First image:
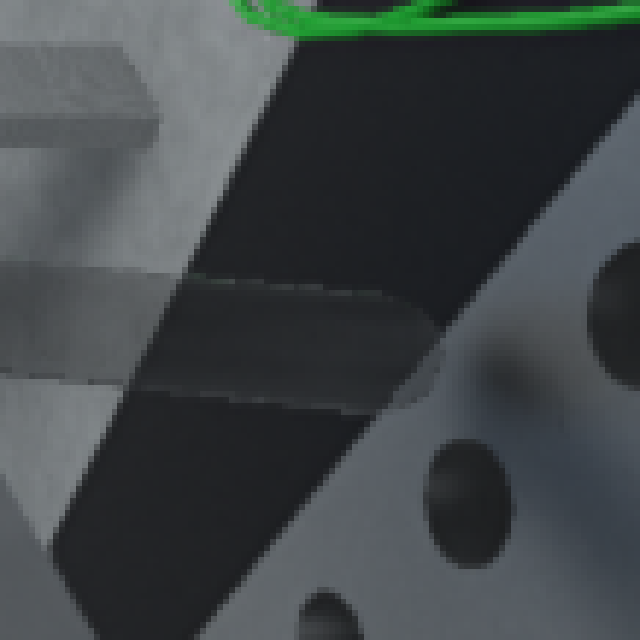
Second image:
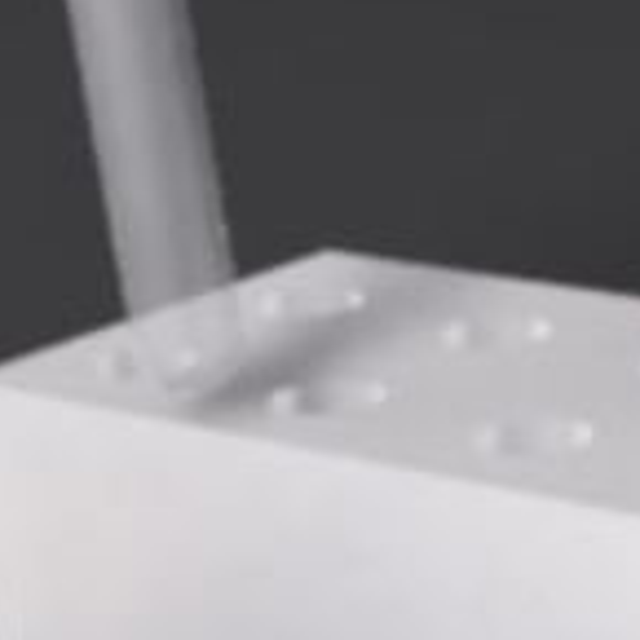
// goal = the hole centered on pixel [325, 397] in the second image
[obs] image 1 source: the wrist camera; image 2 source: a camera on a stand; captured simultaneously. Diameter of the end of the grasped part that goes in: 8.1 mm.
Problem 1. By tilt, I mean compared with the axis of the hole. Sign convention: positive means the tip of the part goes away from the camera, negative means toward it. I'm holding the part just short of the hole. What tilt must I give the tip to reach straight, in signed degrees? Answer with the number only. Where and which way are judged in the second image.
-5
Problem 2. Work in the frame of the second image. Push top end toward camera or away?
away
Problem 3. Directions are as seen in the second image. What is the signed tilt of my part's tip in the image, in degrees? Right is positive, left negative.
5°
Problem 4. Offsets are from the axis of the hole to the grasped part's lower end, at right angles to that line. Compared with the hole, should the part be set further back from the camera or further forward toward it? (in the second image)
Further back
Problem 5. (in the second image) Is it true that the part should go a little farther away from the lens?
Yes
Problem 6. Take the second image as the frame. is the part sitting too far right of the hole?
no
